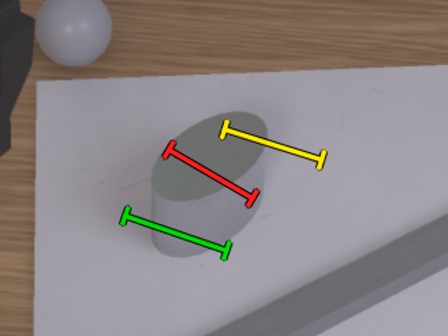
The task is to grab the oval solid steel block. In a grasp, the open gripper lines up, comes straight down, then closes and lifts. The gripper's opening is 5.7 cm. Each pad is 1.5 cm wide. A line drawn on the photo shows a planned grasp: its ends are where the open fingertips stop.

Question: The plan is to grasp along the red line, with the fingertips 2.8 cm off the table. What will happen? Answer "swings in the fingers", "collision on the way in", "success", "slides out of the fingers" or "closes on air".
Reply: success
